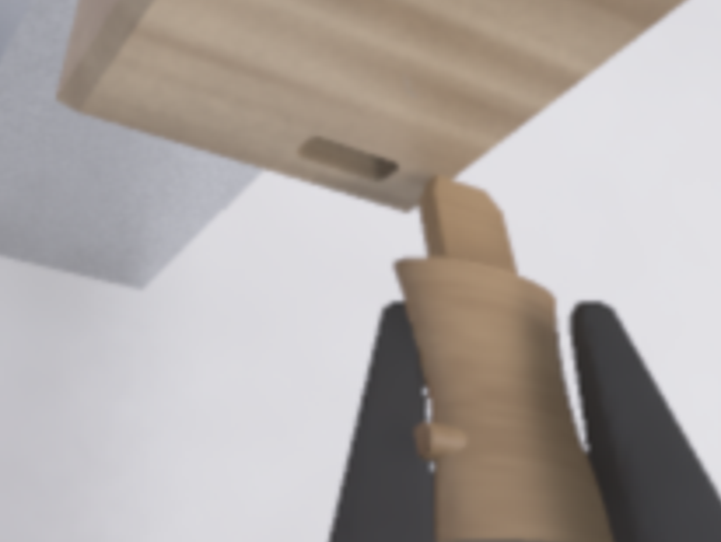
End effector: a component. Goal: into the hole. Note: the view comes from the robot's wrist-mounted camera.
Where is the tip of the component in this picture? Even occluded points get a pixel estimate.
[456, 188]
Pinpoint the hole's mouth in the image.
[348, 159]
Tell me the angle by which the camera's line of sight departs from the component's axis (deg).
55 degrees
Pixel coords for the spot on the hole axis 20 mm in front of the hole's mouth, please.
[353, 369]
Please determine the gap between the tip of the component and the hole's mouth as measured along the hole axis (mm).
0 mm
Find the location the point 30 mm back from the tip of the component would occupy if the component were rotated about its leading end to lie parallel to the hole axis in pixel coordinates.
[495, 526]
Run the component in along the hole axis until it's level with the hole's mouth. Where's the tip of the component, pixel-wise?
[456, 185]
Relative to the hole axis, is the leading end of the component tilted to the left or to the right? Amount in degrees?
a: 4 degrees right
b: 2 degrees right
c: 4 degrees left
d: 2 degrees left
c
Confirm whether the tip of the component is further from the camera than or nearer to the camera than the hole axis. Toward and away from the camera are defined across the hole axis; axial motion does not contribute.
Further
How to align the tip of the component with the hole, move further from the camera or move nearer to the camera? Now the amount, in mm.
Nearer, 6 mm
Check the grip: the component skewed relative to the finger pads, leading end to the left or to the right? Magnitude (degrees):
Left, 4 degrees
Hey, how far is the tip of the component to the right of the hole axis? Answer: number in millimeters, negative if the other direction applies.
+10
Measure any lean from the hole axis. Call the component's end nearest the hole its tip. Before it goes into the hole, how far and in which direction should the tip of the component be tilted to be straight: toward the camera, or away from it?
4° toward the camera
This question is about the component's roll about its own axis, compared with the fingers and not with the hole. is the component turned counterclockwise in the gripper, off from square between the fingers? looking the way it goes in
no
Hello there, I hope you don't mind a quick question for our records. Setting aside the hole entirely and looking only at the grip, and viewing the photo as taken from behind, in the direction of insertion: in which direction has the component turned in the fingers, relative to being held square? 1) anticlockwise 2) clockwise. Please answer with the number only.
2
